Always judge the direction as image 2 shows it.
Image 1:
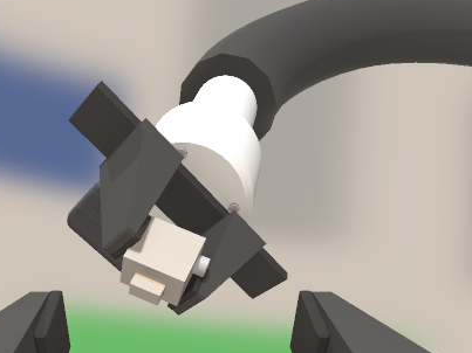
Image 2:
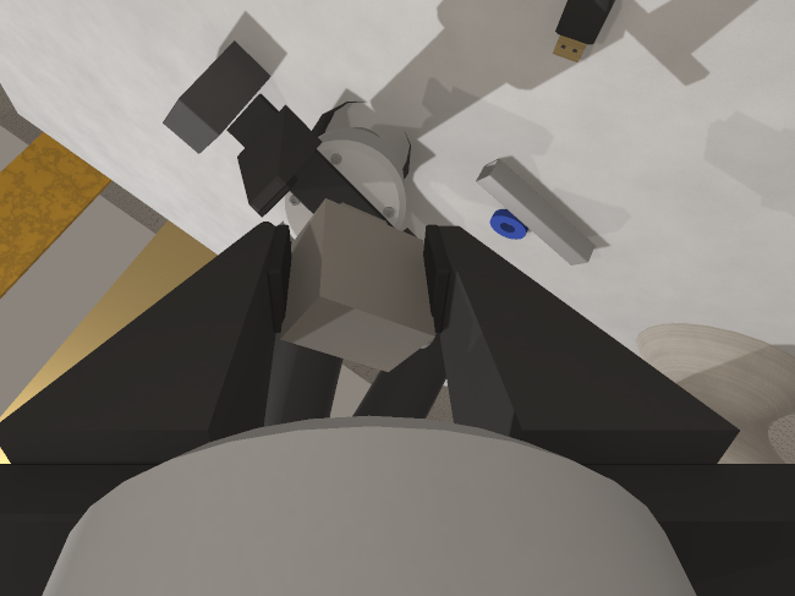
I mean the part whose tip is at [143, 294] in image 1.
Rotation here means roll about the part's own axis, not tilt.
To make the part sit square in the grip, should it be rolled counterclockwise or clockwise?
Counterclockwise
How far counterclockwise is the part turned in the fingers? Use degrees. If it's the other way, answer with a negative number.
-30
